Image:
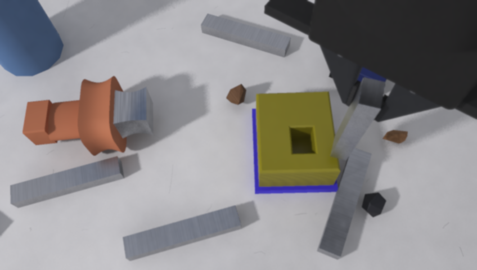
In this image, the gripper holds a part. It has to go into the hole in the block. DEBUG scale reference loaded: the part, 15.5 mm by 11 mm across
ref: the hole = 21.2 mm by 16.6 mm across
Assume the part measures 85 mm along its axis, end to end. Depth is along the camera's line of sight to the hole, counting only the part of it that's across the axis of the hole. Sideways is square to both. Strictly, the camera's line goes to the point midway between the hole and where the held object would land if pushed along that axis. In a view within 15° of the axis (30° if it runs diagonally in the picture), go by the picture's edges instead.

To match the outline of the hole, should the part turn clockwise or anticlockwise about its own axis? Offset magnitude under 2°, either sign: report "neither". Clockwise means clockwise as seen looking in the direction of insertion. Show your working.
Across its leading end, its midline runs from (332, 146) to (348, 150)
Matched to the hole, that would run from (332, 148) to (348, 147)
So it's rolled about 18° clockwise
So: Anticlockwise
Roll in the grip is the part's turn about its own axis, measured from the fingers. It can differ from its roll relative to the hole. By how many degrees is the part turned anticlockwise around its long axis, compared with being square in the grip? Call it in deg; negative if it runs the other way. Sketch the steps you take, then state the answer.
Across its leading end, its midline runs from (332, 146) to (348, 150)
Square in the fingers, that would run from (333, 144) to (347, 152)
So it's rolled about 19° anticlockwise
So: 19
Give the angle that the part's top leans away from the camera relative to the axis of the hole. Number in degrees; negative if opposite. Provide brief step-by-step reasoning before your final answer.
Leading end at (340, 148)
50 mm back along its center line: (356, 120)
If it were straight, that would be at (357, 111)
The difference has a component of 8.4 px nearer to the camera
At about 1.47 px/mm, that's 8.4 / 1.47 = 5.7 mm
Its top leans asin(5.7 / 50) = 7° that way, so its leading end points further from the camera
So: -7
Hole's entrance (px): (303, 139)
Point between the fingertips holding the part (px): (361, 109)
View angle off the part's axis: 22°
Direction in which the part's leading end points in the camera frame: [0.07, 0.35, 0.93]
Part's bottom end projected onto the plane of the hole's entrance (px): (338, 152)
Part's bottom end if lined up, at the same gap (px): (304, 134)
